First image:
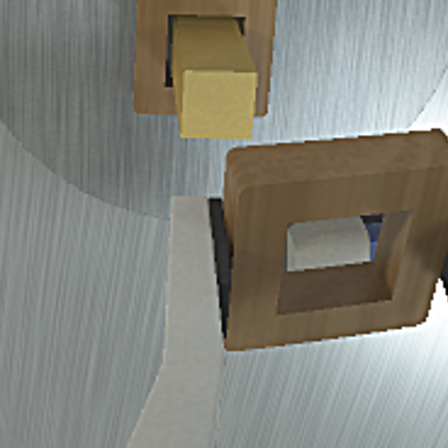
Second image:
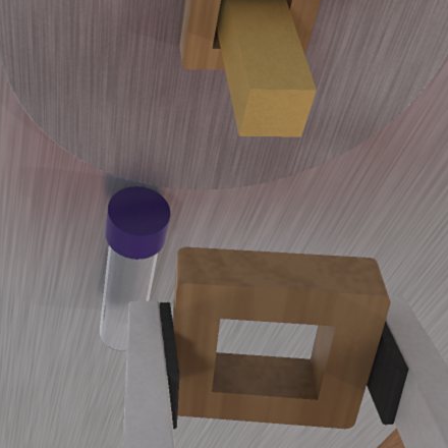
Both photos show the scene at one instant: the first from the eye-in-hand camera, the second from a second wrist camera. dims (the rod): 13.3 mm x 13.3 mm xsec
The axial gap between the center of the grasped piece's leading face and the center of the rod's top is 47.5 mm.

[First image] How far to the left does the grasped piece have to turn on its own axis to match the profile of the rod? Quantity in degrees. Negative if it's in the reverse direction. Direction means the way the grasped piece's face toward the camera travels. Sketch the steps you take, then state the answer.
Across its leading end, its midline runs from (219, 235) to (426, 212)
Matched to the rod, that would run from (219, 231) to (425, 216)
So it's rolled about 3° to the left
Answer: -3
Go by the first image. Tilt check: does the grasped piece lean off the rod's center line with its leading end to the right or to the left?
Left
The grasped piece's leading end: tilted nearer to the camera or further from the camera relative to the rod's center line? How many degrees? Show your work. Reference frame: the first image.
Leading end at (326, 224)
10 mm back along its center line: (347, 274)
If it were straight, that would be at (341, 261)
The difference has a component of 14.9 px further from the camera
At about 6.31 px/mm, that's 14.9 / 6.31 = 2.4 mm
Its tail end leans asin(2.4 / 10) = 14° that way, so its leading end points nearer to the camera
Answer: 14° nearer
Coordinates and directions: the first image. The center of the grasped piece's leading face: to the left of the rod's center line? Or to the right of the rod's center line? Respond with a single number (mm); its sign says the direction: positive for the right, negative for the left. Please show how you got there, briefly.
Leading end at (326, 224), rod at (218, 105)
Gap along the axis ≈ 47.5 mm
Pushed straight on, it lands at (274, 100)
Its miss has a component of 54.9 px to the right
Scale that way ≈ 5.43 px/mm
Offset = 54.9 / 5.43 = 10.1 mm
Answer: 10.1
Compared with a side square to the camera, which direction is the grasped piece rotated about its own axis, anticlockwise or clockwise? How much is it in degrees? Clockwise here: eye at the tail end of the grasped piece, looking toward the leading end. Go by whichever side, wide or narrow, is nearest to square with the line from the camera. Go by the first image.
24° clockwise
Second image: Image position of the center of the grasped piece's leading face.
(265, 320)
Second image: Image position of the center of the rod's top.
(276, 113)
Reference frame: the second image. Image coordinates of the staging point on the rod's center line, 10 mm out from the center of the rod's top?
(285, 148)
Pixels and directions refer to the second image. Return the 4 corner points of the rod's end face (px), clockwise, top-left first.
(250, 89), (316, 90), (301, 136), (239, 136)
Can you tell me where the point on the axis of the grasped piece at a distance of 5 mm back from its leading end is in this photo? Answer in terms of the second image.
(268, 344)
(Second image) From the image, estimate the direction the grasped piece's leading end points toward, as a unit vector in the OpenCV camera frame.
[0.10, -0.54, 0.83]
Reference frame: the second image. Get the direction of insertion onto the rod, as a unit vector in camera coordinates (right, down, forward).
[-0.01, -0.71, 0.70]
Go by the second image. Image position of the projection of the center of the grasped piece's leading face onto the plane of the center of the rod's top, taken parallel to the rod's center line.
(225, 117)
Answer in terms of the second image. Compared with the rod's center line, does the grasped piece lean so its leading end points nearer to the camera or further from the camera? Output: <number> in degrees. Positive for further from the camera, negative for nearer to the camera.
14
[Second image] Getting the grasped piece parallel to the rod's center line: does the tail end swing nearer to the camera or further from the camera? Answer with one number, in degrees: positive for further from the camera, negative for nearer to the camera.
14
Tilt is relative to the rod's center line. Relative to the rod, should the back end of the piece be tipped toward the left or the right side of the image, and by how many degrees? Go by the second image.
Toward the right side, 2 degrees
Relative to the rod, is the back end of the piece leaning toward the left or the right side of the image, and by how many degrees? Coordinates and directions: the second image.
Toward the left side, 2 degrees
